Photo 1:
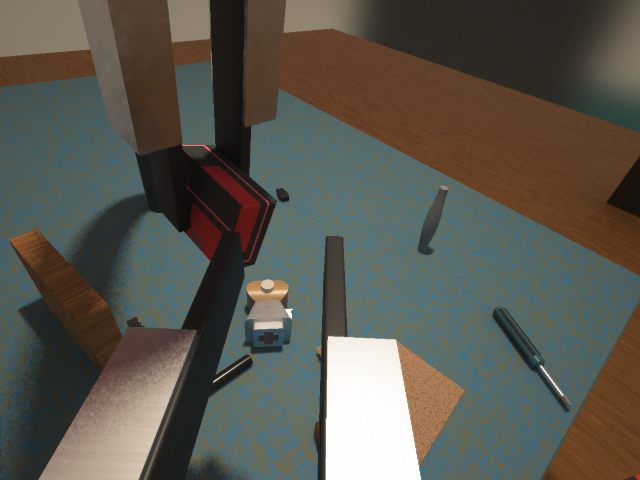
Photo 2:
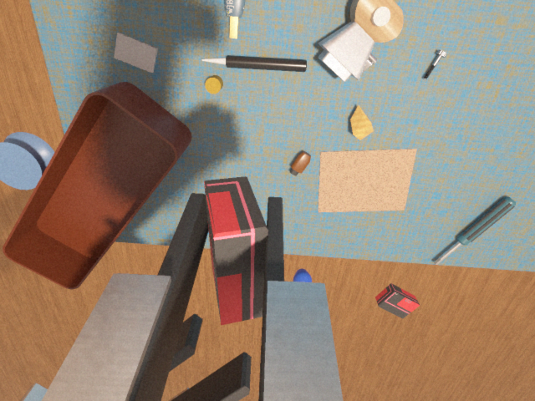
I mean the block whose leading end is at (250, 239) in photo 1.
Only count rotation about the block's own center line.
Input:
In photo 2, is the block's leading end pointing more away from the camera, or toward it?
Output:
Away

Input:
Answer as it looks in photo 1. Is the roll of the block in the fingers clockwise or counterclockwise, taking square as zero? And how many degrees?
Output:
Clockwise, 16.1 degrees

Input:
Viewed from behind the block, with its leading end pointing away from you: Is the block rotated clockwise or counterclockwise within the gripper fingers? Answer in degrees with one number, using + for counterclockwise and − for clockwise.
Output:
16.1
